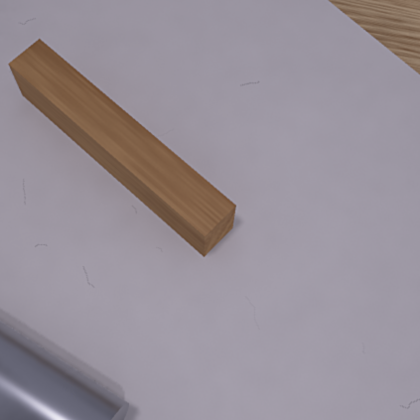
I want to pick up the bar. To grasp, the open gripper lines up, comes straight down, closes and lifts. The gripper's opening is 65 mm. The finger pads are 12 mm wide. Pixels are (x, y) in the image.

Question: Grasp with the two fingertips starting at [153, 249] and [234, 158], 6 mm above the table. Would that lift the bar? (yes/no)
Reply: yes
